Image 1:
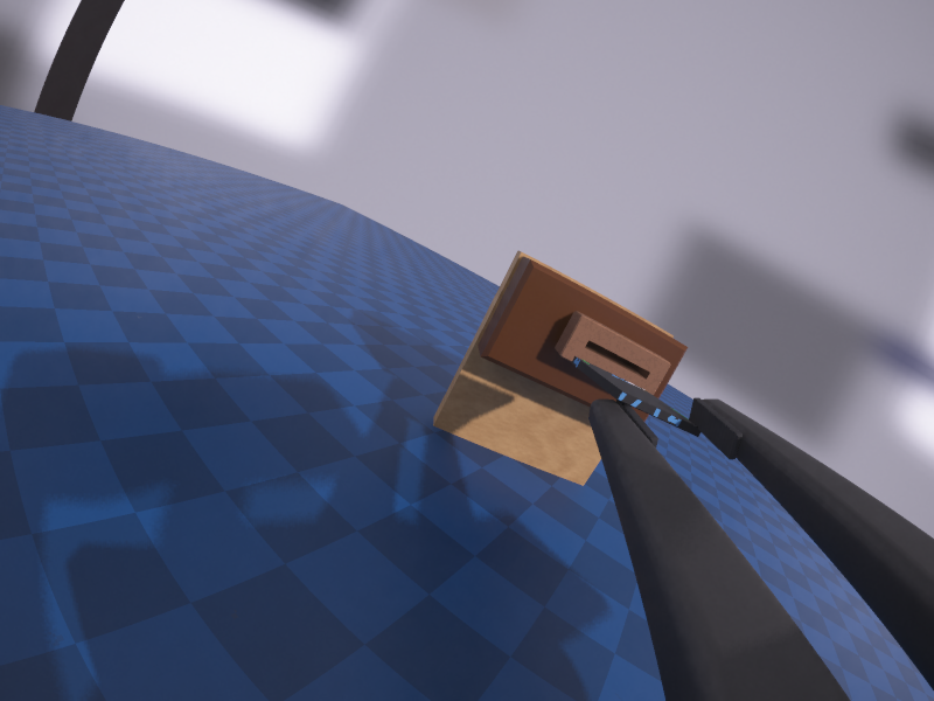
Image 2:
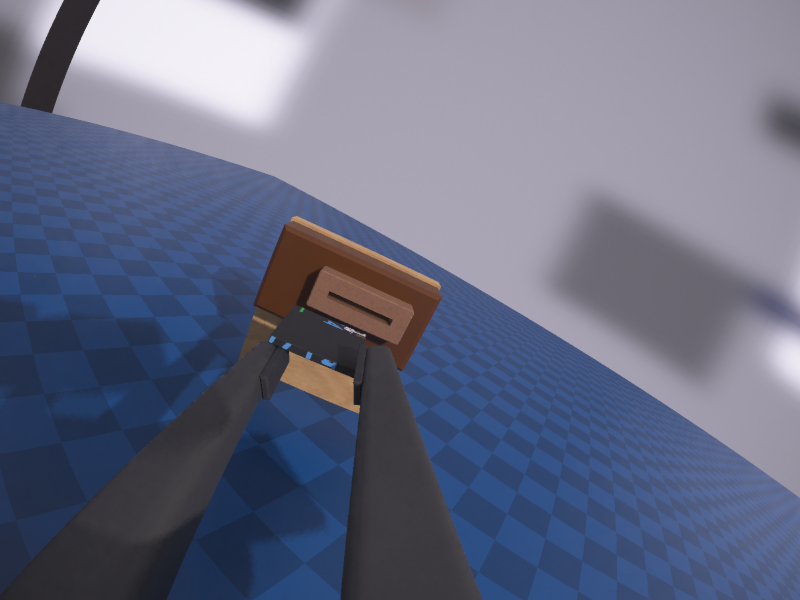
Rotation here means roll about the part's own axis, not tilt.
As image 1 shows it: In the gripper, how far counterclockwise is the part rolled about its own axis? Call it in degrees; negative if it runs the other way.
-23
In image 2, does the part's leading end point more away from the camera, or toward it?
away
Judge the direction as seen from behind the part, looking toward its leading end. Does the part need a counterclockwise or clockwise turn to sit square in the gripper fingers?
counterclockwise
